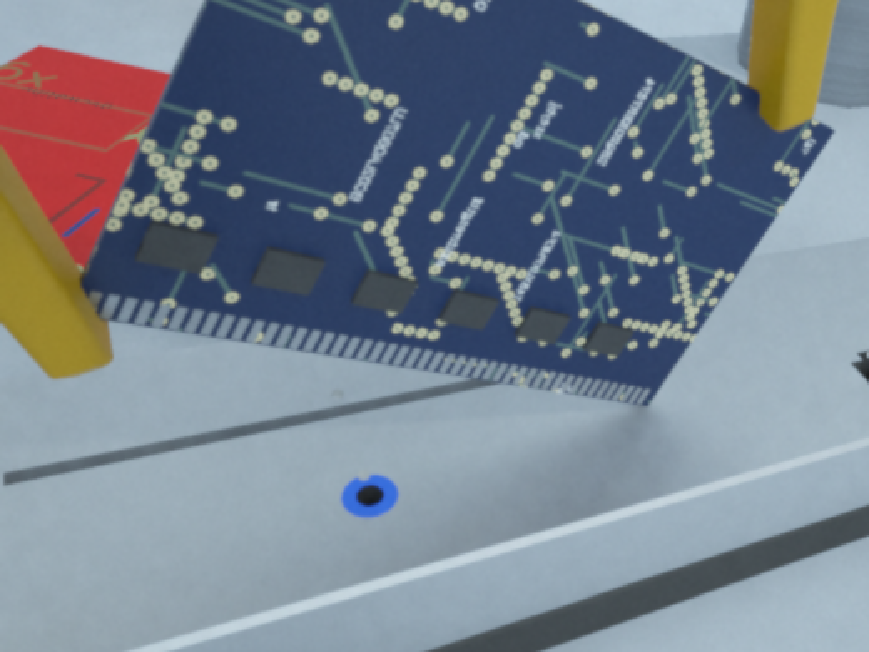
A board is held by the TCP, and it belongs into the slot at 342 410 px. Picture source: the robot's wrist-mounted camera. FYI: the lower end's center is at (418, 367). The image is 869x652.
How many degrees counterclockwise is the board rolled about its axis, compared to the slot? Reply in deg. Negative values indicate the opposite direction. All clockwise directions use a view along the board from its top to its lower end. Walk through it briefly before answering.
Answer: Across its lower end, its midline runs from (89, 315) to (635, 402)
Matched to the slot, that would run from (89, 312) to (637, 404)
So it's rolled about 1° counterclockwise
Answer: 1

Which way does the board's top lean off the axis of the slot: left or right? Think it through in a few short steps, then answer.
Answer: Lower end at (418, 367)
50 mm back along its center line: (579, 93)
If it were straight, that would be at (433, 71)
The difference has a component of 153.4 px right
At about 7.54 px/mm, that's 153.4 / 7.54 = 20.3 mm
Its top leans asin(20.3 / 50) = 24° that way, so its lower end points left
Answer: Right

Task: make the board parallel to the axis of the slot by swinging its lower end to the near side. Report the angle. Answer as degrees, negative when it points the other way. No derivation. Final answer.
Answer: -8

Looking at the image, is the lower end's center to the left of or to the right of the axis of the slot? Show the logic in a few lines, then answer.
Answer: Lower end at (418, 367), slot at (342, 410)
Gap along the axis ≈ 20.6 mm
Pushed straight in, it lands at (413, 460)
Its miss has a component of 72.2 px right
Scale that way ≈ 6.17 px/mm
Offset = 72.2 / 6.17 = 11.7 mm
Answer: Right

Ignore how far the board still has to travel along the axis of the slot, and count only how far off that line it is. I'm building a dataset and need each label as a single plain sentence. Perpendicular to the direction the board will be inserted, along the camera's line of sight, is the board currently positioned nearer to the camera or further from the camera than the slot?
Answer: It is positioned nearer to the camera.

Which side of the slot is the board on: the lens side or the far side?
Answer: the lens side

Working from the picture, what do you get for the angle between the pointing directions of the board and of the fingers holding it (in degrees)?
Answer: 40

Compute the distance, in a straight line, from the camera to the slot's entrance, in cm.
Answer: 17.7 cm
